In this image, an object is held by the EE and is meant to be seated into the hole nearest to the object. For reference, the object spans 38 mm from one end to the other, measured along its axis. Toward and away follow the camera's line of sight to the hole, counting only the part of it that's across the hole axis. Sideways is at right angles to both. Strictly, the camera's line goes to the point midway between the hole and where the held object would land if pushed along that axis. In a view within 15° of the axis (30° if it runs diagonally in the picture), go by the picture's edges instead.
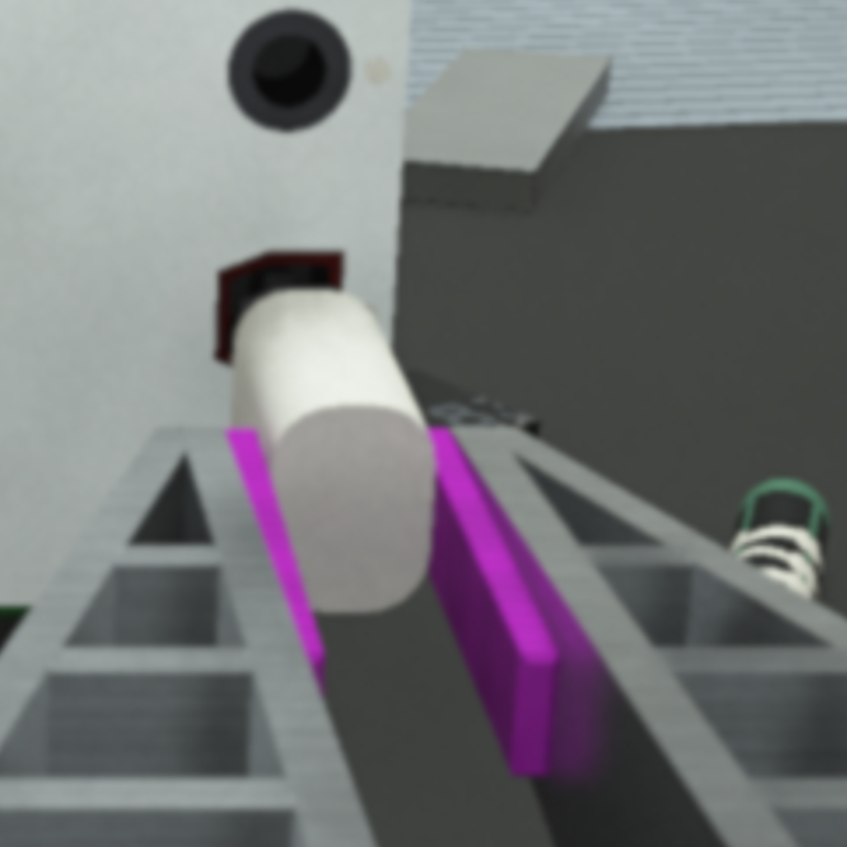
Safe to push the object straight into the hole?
Yes. It's lined up and straight, so slide it straight in.
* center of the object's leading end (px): [286, 334]
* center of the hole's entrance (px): [278, 315]
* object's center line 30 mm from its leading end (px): [336, 469]
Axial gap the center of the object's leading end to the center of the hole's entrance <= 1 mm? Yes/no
no
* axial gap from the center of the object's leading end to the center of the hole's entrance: 5.0 mm
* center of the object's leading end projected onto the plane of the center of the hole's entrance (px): [279, 315]
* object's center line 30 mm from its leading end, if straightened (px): [336, 469]
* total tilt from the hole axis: 0 degrees
